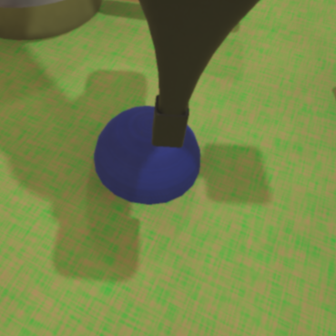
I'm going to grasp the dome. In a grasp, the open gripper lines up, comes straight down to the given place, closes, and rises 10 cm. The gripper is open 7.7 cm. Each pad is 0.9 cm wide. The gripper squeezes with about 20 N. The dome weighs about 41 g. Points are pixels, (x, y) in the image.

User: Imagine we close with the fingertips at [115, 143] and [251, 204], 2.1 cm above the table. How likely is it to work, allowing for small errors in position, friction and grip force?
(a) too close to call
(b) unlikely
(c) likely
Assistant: b
